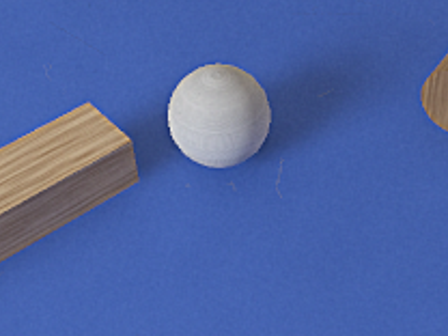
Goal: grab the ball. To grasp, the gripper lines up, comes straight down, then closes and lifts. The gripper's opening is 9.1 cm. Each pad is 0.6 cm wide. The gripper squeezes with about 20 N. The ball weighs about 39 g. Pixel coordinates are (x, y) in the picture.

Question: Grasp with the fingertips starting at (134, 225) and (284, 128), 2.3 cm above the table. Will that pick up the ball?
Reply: No.
